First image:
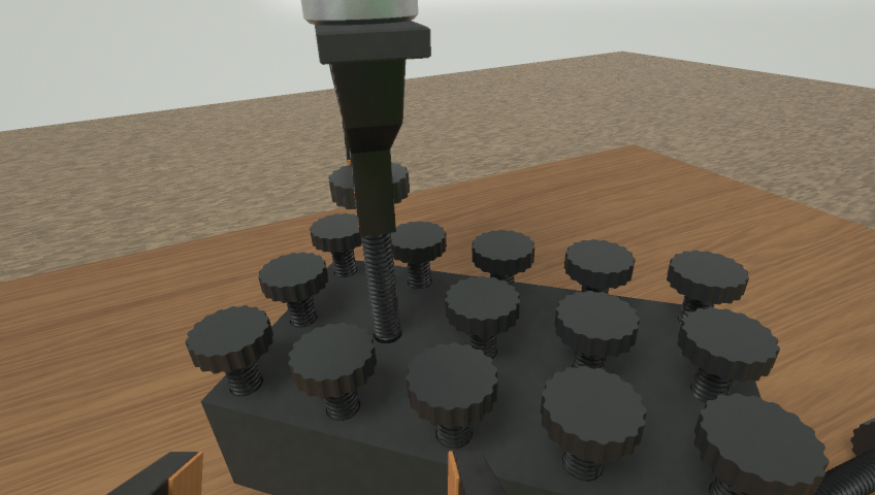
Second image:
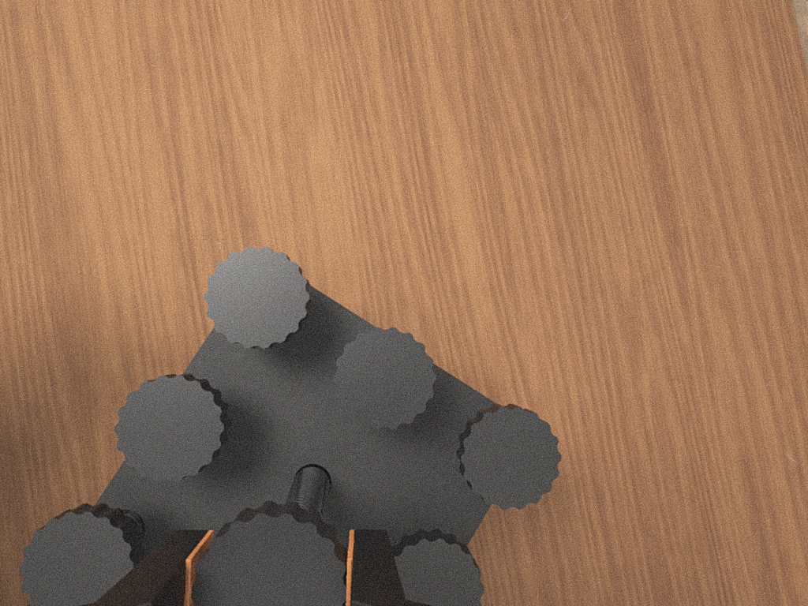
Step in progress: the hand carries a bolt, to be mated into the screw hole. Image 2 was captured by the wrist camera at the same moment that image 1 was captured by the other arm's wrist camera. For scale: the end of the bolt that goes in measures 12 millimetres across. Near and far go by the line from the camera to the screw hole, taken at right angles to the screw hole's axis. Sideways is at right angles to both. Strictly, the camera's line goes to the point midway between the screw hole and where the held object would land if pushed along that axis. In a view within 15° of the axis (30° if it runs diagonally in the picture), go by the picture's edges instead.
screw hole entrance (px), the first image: (387, 334)
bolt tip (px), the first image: (387, 332)
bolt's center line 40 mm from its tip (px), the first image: (378, 253)
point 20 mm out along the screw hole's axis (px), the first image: (383, 297)
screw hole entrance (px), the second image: (312, 483)
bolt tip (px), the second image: (311, 484)
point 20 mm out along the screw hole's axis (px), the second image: (304, 502)
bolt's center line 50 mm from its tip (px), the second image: (288, 544)
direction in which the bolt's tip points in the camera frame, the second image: [-0.07, 0.07, 0.99]
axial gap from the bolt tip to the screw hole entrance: 1 mm
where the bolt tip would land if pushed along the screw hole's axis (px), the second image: (311, 483)
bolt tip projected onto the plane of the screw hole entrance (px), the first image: (388, 334)
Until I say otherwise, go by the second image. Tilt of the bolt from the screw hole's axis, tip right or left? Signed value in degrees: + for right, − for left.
0.0
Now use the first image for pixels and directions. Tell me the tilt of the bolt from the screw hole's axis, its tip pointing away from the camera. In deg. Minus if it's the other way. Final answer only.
0.0
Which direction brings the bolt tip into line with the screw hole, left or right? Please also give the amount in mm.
0 mm
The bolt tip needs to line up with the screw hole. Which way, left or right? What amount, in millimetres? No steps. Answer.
0 mm
